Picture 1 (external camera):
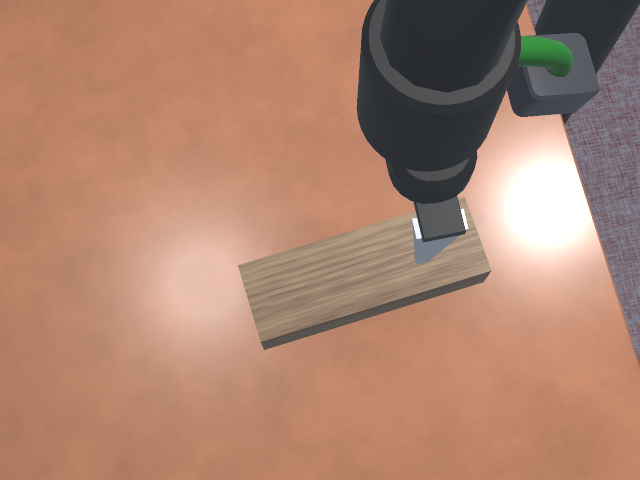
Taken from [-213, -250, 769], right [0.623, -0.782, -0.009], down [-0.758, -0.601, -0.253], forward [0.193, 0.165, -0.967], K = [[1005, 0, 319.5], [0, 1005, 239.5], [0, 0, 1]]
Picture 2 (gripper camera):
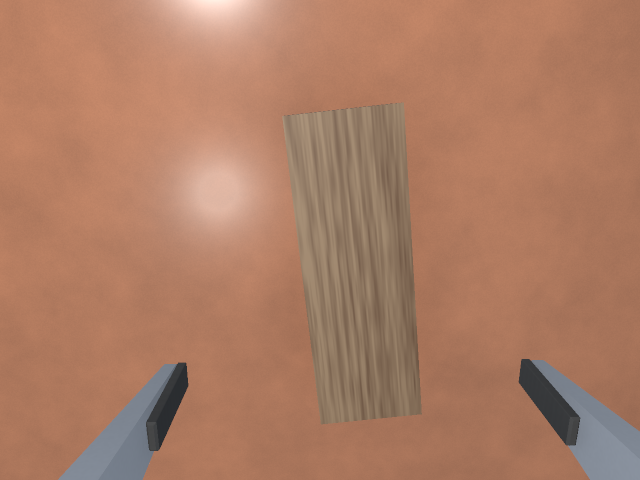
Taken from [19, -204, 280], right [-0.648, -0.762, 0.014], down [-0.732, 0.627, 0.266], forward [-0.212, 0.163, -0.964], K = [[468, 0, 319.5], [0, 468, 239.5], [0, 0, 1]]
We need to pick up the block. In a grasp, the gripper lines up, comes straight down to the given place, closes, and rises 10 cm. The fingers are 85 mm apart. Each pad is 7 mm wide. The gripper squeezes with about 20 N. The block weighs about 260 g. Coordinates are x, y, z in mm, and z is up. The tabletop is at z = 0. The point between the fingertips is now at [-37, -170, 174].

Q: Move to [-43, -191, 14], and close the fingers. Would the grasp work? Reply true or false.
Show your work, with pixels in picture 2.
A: Open fingertips: [291, 209] and [437, 208]
Their height above the table: 14 mm
Way in: clear.
The fingers overlap it by 27 mm from their tips.
Width at the pads: 60 mm
Once gripped, the pads press on it head-on.
Weight: about 260 g
Center of mass: [355, 266], 33 mm horizontally from the middle of where it's gripped
The pads can hold that.
Answer: true
